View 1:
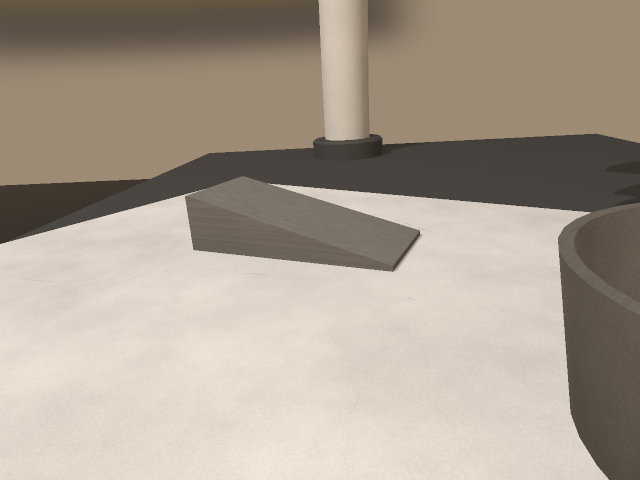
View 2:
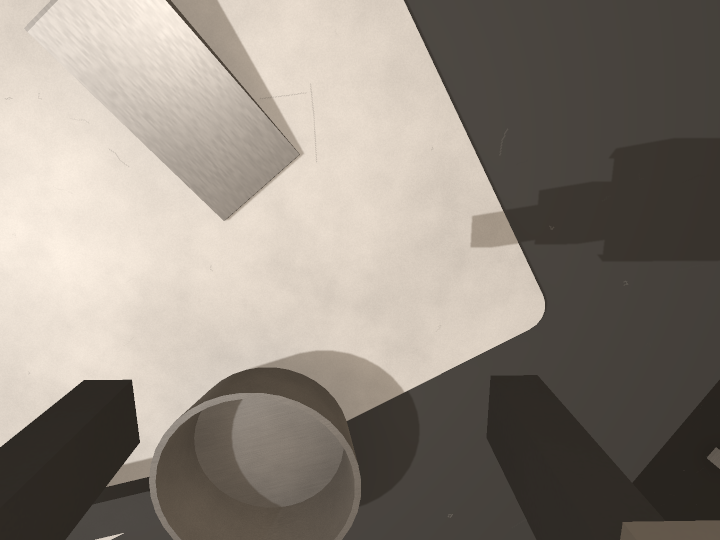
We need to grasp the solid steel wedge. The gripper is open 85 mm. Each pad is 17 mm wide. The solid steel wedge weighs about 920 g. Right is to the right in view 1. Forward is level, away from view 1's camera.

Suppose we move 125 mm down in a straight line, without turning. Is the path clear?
Yes.
